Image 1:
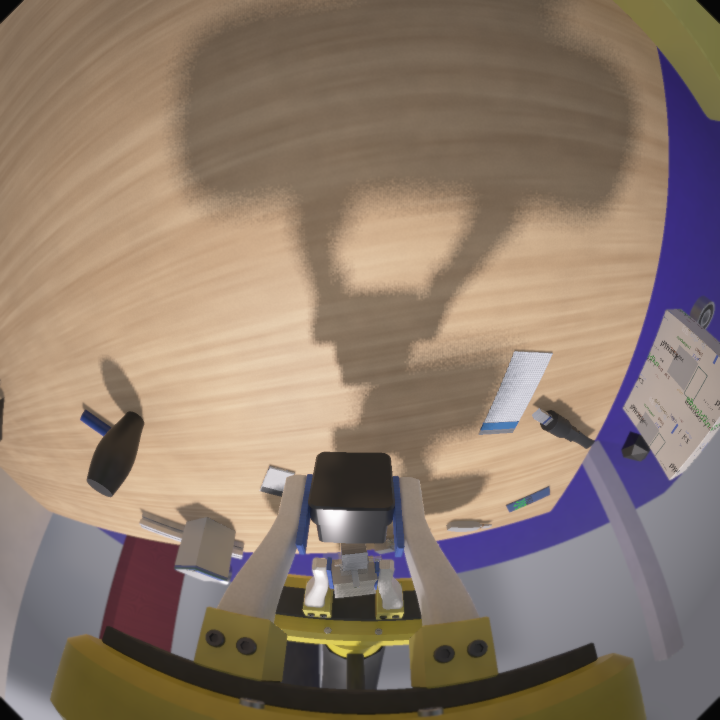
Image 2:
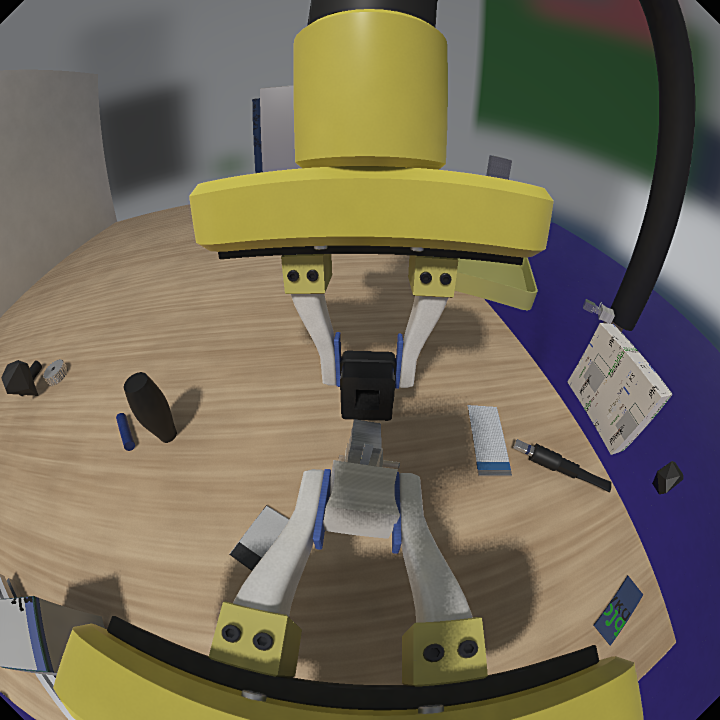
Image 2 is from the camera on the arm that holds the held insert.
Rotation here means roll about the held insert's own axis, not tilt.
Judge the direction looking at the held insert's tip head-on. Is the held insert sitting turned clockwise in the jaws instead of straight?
No
